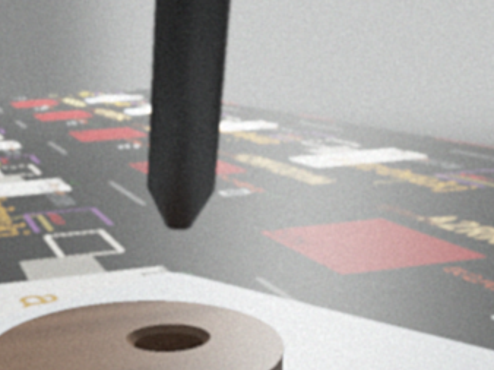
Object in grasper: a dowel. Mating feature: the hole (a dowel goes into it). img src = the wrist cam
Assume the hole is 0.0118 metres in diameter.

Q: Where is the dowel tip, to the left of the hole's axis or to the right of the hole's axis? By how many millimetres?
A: 2.2 mm right

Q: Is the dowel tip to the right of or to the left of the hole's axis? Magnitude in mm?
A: 2.2 mm right

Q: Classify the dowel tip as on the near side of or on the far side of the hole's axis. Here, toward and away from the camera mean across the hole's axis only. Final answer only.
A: Far side

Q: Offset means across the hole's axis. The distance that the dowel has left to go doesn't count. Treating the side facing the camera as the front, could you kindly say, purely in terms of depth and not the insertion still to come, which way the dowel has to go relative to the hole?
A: Toward the front

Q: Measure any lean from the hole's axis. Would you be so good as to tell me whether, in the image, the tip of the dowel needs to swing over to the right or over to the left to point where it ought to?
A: It needs to swing 5° over to the right.

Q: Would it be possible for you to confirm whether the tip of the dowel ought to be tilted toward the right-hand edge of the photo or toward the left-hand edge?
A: It ought to be tilted toward the right-hand edge.

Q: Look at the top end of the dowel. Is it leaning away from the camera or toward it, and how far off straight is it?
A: Toward the camera, 11 degrees

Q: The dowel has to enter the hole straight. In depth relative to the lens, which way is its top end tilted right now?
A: Toward the lens
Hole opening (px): (168, 337)
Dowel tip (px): (178, 225)
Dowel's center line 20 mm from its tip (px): (186, 100)
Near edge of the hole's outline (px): (168, 349)
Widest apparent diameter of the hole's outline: 70 px
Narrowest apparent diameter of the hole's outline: 24 px
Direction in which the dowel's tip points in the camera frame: [-0.02, 0.87, 0.50]
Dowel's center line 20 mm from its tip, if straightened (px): (174, 96)
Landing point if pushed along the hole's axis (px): (181, 334)
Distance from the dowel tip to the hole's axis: 2.5 mm
